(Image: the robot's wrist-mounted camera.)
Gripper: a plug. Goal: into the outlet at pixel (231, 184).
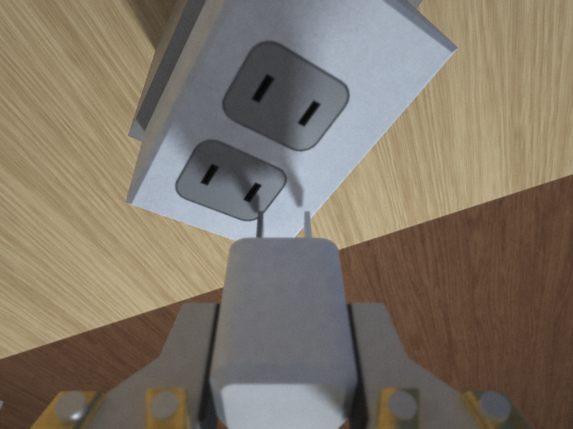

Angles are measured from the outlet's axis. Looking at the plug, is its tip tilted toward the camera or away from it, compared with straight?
away
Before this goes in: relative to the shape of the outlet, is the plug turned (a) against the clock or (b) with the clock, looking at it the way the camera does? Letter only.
a
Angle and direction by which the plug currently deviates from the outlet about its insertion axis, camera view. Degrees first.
32° counterclockwise
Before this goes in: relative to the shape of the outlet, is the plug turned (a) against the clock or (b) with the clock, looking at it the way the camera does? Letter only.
a
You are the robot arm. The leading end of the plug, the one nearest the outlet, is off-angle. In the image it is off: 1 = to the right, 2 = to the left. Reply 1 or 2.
1
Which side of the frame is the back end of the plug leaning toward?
Left
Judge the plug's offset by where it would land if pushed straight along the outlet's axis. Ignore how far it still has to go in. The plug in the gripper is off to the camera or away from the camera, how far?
Away from the camera, 11 mm.
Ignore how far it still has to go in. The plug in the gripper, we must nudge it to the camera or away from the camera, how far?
To the camera, 11 mm.
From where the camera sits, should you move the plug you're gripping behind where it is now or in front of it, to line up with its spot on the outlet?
In front
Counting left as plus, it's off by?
-13 mm
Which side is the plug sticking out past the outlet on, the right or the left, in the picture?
right
